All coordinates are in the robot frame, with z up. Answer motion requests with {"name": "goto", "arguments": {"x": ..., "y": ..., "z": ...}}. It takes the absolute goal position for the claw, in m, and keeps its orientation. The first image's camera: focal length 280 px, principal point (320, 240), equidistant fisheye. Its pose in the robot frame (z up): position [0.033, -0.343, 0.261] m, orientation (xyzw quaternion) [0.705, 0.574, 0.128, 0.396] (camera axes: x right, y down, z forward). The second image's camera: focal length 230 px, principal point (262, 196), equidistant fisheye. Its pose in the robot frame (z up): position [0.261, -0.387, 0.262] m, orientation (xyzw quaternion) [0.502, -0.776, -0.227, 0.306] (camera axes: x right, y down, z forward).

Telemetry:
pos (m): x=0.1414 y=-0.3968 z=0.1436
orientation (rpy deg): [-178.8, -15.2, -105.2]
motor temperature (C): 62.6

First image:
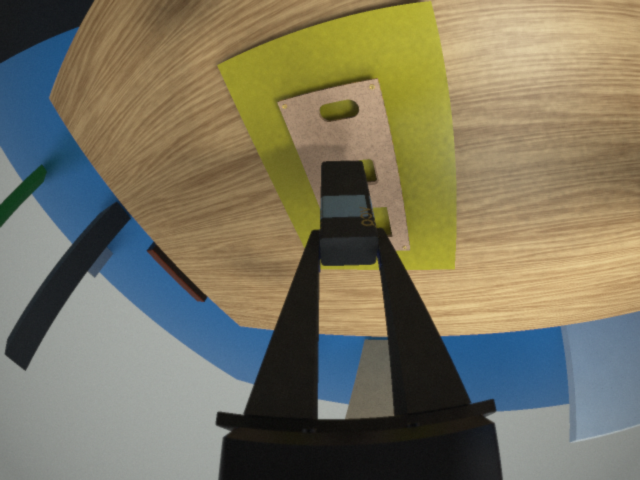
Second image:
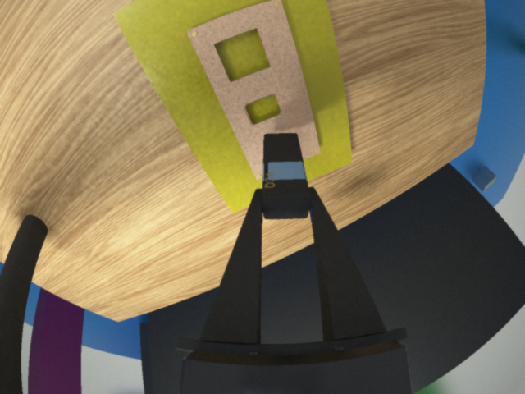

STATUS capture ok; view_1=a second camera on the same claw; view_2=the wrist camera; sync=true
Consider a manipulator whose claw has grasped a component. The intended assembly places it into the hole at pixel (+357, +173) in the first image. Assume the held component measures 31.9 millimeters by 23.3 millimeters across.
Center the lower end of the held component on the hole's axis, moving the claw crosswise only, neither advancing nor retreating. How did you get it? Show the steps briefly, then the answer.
Now at x=0.1414 y=-0.3968 z=0.1436
Move by x=0.0221 y=0.0000 z=0.0000
x: 0.1414 + 0.0221 = 0.1635
y: -0.3968 + 0.0000 = -0.3968
z: 0.1436 + 0.0000 = 0.1436
Answer: {"name": "goto", "arguments": {"x": 0.1635, "y": -0.3968, "z": 0.1436}}
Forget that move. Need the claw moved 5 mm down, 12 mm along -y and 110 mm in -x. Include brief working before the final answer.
Now at x=0.1414 y=-0.3968 z=0.1436
Move by x=-0.1100 y=-0.0120 z=-0.0050
x: 0.1414 - 0.1100 = 0.0314
y: -0.3968 - 0.0120 = -0.4088
z: 0.1436 - 0.0050 = 0.1386
Answer: {"name": "goto", "arguments": {"x": 0.0314, "y": -0.4088, "z": 0.1386}}
